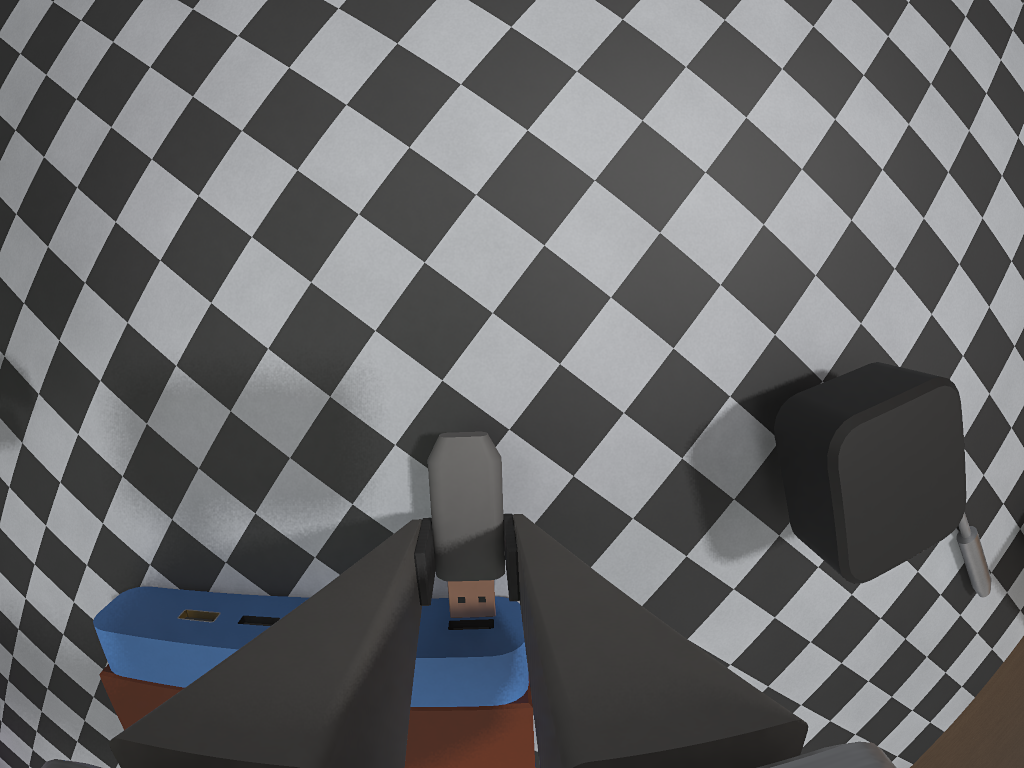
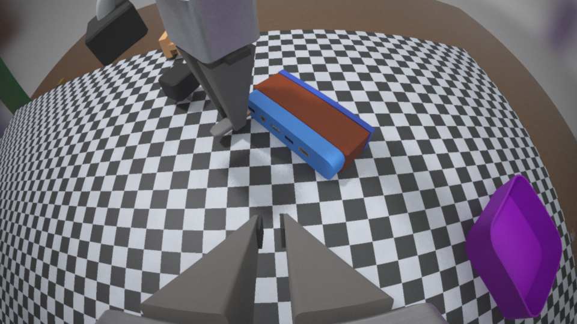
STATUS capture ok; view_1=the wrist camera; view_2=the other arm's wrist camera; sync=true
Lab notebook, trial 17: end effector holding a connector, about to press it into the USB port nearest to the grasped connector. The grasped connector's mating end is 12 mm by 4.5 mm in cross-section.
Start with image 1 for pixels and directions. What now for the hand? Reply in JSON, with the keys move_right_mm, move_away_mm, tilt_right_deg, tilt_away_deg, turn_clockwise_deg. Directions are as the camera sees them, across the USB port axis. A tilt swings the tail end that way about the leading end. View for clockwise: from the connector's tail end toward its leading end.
{"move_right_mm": -0.8, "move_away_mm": 0.4, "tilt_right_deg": -1, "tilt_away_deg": 0, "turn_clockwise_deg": 2}
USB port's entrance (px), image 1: (471, 624)
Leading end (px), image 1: (473, 613)
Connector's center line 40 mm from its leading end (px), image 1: (465, 472)
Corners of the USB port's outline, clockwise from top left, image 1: (449, 620), (494, 619), (494, 628), (447, 630)
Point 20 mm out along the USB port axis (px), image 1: (465, 560)
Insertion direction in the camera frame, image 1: [0.05, 0.99, 0.16]
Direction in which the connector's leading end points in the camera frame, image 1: [0.02, 0.99, 0.16]
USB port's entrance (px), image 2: (251, 109)
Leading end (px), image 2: (248, 110)
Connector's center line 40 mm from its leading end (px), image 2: (219, 129)
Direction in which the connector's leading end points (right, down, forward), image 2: [0.74, -0.58, 0.34]
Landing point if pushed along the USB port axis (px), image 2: (251, 109)
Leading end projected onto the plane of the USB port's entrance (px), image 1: (474, 625)
